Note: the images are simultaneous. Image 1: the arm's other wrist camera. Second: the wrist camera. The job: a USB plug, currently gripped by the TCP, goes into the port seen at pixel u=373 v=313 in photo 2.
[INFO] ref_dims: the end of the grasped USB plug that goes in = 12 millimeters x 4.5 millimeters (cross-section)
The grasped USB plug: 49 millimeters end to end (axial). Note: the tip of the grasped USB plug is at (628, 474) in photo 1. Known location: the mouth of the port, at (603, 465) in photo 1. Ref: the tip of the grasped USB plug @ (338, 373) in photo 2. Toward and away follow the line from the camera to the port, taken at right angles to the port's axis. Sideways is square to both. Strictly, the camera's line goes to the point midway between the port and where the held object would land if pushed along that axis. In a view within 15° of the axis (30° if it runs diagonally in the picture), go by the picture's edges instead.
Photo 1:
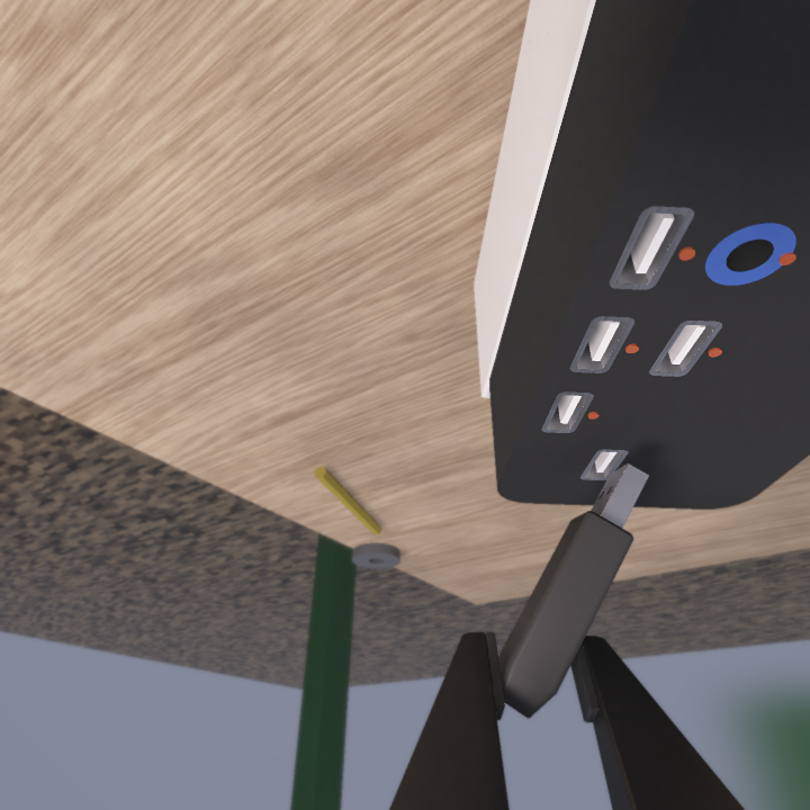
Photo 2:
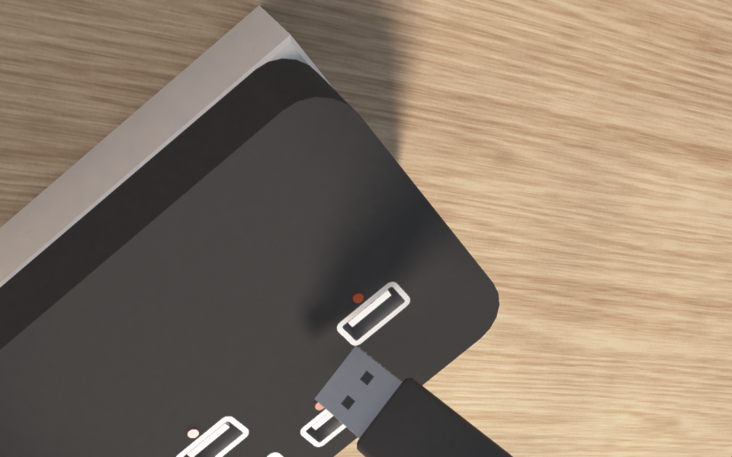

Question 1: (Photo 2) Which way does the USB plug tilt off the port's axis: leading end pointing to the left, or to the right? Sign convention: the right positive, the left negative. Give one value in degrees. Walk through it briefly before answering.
Leading end at (338, 373)
20 mm back along its center line: (423, 444)
If it were straight, that would be at (369, 449)
The difference has a component of 50.6 px to the right
At about 6.25 px/mm, that's 50.6 / 6.25 = 8.1 mm
Its back end leans asin(8.1 / 20) = 24° that way, so its leading end points to the left
Final answer: -24

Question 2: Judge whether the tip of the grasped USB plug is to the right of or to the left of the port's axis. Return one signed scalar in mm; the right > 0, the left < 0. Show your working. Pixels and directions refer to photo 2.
Leading end at (338, 373), port at (373, 313)
Gap along the axis ≈ 7.8 mm
Pushed straight in, it lands at (328, 349)
Its miss has a component of 55.8 px to the left
Scale that way ≈ 5.3 px/mm
Offset = 55.8 / 5.3 = 10.5 mm
Final answer: -10.5

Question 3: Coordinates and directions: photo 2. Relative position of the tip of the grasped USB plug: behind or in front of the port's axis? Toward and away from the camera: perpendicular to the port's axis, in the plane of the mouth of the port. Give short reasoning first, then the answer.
Photo 2: leading end at (338, 373), port at (373, 313)
Photo 1: leading end at (628, 474), port at (603, 465)
Let g be the gap along the axis, d the offset away from photo 2's camera, and s the offset to the right in photo 2
s ≈ -10.5 mm
In photo 2 it looks 6.3 mm out along the axis: 0.58 g + 0.81 d + 0.05 s = 6.3
In photo 1 it looks 2.5 mm out along the axis: 0.89 g - 0.28 d + 0.35 s = 2.5
Solving: g = 7.8 mm, d = 2.8 mm
Final answer: Behind

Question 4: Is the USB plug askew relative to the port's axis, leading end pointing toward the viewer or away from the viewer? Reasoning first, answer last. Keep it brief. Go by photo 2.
If it were straight, the USB plug would be seen about 39° from end-on
It's seen about 66° from end-on
Its back end leans 66 - 39 = 27° away from the viewer, so its leading end points toward the viewer
Final answer: Toward

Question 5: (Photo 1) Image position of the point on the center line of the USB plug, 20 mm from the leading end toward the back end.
(582, 563)

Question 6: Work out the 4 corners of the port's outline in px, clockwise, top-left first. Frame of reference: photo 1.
(601, 451), (623, 452), (604, 478), (584, 477)

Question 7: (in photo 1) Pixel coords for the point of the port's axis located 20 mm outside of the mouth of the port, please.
(620, 553)

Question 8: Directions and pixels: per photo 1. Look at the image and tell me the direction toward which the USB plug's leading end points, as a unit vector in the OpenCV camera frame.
[0.53, -0.81, 0.24]

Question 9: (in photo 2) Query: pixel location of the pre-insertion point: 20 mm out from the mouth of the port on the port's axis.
(408, 376)

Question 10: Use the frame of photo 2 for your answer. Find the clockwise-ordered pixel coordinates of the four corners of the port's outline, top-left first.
(341, 326), (391, 285), (405, 301), (356, 341)

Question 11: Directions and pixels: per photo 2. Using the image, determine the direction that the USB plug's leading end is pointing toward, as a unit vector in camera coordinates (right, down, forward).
[-0.73, -0.49, 0.48]

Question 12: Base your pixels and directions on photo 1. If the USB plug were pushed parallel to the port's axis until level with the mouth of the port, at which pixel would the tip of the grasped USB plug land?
(621, 440)
